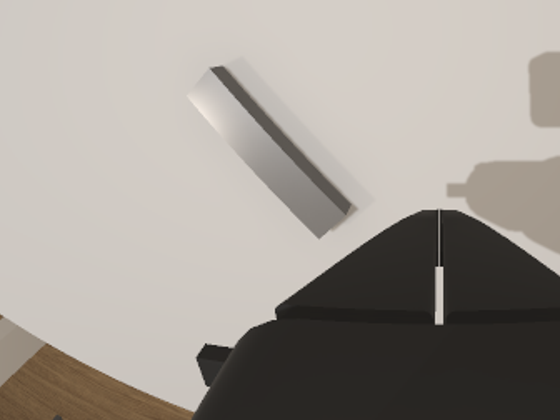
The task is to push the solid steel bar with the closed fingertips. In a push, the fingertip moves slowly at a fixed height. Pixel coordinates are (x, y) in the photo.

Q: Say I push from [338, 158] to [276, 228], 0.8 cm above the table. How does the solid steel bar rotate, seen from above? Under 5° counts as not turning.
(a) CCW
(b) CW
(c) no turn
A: b
